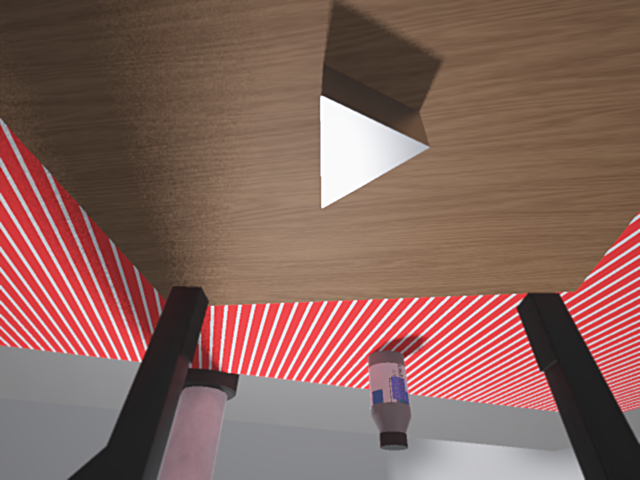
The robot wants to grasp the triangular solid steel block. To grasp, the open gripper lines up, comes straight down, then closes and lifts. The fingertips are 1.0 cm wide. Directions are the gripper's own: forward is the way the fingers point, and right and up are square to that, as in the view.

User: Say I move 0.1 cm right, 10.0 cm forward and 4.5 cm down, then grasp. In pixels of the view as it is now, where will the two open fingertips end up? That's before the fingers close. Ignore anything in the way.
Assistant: (266, 194) and (437, 195)

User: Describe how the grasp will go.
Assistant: The fingers miss it, and close on air.
